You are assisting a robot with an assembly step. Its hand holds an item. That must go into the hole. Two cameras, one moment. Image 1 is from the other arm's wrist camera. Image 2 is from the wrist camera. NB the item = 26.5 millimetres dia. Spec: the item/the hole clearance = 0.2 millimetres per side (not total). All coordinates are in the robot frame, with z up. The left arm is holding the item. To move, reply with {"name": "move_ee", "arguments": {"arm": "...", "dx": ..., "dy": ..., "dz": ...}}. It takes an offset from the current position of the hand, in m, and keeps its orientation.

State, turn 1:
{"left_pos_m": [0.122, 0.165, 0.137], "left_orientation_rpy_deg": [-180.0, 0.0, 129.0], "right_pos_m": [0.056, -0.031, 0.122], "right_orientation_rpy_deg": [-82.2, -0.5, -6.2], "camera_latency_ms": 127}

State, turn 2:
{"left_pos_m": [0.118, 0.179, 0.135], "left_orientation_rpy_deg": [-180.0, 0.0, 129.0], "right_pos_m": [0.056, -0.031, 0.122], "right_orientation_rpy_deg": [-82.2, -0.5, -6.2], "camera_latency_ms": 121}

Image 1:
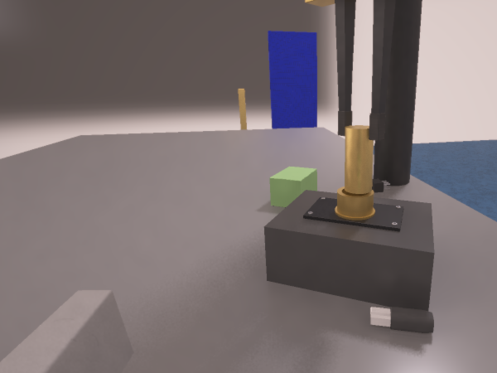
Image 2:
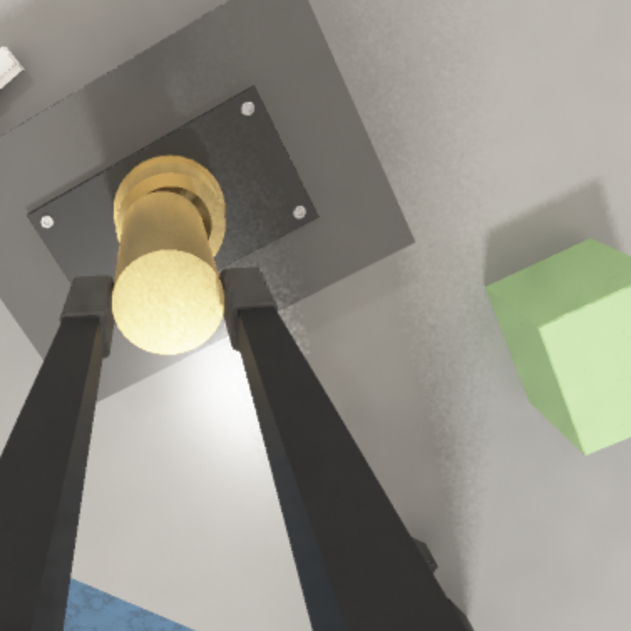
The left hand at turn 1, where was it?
[0.122, 0.165, 0.137]
